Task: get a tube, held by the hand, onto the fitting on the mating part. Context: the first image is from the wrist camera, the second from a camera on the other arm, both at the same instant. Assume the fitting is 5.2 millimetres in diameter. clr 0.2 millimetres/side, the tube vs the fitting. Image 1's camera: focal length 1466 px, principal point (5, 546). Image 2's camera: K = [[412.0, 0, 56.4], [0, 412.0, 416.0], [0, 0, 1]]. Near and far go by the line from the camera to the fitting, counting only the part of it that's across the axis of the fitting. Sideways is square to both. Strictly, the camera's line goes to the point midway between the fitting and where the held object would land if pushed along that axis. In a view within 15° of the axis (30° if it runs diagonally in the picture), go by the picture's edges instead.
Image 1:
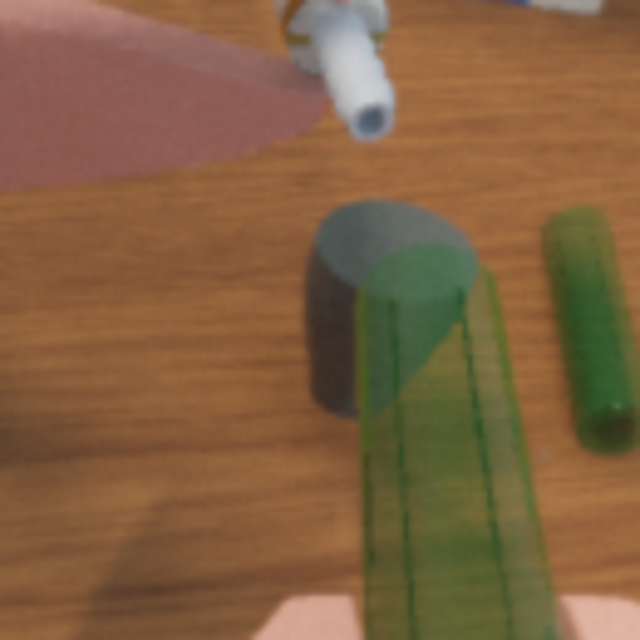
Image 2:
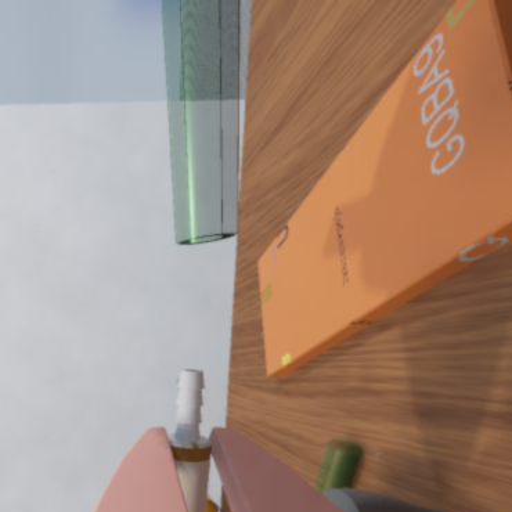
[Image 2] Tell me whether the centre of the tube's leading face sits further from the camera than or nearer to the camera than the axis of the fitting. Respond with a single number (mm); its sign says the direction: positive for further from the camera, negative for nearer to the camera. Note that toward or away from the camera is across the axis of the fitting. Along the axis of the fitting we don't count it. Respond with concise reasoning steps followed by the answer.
Image 2: leading end at (206, 238), fitting at (192, 370)
Image 1: leading end at (426, 304), fitting at (371, 121)
Let g be the gap along the axis, d the offset away from image 2's camera, and s the offset to the right in image 2
s ≈ 0.7 mm
In image 2 it looks 23.9 mm out along the axis: 0.99 g + 0.12 d = 23.9
In image 1 it looks -1.1 mm across the axis (right is positive): 0.68 d - 0.73 s = -1.1
Solving: g = 24.2 mm, d = -0.9 mm
Final answer: -0.9
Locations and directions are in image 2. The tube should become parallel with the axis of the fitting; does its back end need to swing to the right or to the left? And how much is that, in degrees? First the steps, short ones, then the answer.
Leading end at (206, 238)
30 mm back along its center line: (200, 25)
If it were straight, that would be at (221, 45)
The difference has a component of 22.0 px to the left
At about 6.86 px/mm, that's 22.0 / 6.86 = 3.2 mm
Its back end leans asin(3.2 / 30) = 6° that way, so its leading end points to the right
Final answer: right, 6 degrees
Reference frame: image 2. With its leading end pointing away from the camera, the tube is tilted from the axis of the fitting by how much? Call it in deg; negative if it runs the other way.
16
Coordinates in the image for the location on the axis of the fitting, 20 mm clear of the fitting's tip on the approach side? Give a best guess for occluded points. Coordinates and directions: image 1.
(427, 265)
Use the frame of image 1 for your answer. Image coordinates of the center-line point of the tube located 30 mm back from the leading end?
(450, 537)
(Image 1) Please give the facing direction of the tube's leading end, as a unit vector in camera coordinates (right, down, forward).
[0.17, -0.61, 0.77]
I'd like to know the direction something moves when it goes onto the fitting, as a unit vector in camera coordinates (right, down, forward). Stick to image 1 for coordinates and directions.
[-0.06, -0.76, 0.64]
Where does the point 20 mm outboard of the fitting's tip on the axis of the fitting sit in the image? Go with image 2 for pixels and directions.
(200, 264)
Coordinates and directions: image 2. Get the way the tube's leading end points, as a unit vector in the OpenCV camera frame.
[0.19, 0.87, 0.45]
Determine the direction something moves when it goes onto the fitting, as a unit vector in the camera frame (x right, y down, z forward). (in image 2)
[0.00, 0.97, 0.23]
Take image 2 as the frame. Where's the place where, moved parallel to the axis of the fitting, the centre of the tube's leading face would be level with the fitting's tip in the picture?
(195, 371)
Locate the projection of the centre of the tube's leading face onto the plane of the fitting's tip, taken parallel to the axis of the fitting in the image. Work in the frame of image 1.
(359, 126)
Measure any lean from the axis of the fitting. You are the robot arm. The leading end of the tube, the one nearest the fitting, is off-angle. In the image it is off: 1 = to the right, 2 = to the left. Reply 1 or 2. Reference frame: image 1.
1
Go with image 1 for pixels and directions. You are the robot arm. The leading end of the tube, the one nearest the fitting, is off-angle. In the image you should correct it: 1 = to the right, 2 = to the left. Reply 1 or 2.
2
